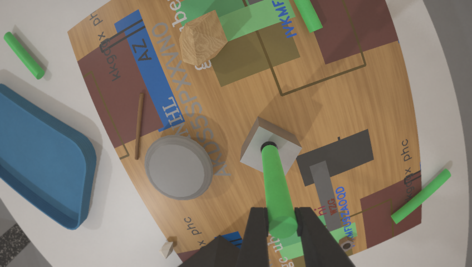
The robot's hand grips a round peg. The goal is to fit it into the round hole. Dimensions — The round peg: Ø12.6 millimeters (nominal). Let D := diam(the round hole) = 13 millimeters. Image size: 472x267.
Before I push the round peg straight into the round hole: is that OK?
Yes. It's lined up and straight, so slide it straight in.
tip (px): (269, 152)
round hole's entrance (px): (269, 149)
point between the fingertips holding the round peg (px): (280, 212)
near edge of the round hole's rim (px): (267, 141)
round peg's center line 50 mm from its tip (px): (275, 184)
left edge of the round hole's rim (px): (261, 151)
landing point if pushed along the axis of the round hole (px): (269, 149)
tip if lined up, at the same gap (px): (269, 152)
